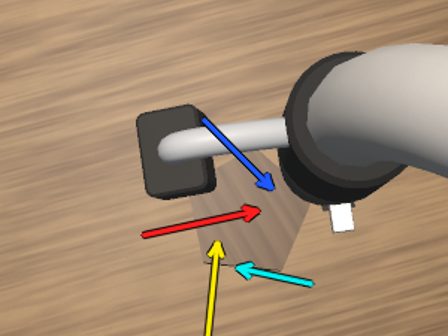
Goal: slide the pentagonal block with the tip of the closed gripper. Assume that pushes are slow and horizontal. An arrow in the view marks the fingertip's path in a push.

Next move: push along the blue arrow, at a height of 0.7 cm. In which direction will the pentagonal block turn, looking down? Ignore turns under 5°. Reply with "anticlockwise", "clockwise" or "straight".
clockwise
